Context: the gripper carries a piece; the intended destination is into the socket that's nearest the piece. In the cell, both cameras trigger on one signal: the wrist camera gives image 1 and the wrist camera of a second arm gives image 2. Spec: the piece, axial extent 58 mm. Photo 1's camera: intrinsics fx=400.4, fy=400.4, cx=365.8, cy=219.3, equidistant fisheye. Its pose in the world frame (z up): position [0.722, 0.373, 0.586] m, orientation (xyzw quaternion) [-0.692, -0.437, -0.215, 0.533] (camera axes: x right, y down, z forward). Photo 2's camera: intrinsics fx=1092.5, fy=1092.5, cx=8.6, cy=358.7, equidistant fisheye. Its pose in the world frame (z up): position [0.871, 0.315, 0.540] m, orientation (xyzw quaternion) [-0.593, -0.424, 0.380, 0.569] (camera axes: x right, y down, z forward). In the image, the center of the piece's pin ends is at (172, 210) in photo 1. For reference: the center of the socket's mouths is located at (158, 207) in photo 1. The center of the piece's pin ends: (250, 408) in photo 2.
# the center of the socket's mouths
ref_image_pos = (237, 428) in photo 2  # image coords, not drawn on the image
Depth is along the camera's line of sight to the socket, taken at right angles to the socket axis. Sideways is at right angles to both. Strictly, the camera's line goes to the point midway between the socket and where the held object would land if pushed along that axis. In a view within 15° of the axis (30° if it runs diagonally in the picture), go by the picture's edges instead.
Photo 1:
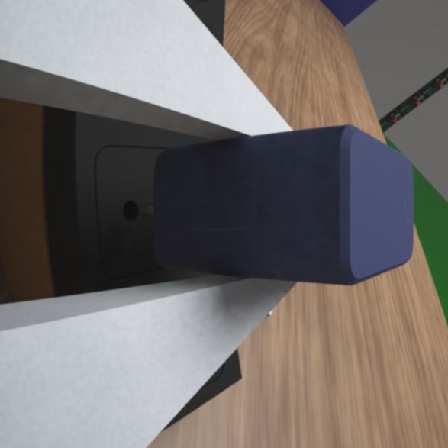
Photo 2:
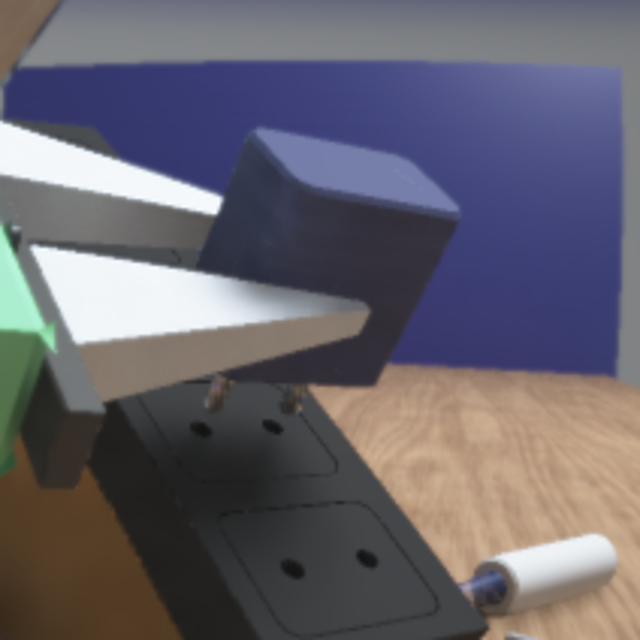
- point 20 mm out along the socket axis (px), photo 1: (211, 206)
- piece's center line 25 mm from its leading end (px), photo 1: (247, 209)
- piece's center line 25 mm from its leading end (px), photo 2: (295, 312)
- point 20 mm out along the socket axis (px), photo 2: (272, 353)
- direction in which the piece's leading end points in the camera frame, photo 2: [-0.25, 0.79, 0.56]
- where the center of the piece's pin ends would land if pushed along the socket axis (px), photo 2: (239, 430)
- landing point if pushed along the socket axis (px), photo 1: (158, 211)
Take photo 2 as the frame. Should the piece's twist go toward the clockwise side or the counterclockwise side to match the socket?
counterclockwise
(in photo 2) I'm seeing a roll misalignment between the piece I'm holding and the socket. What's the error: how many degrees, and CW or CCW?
6° CW
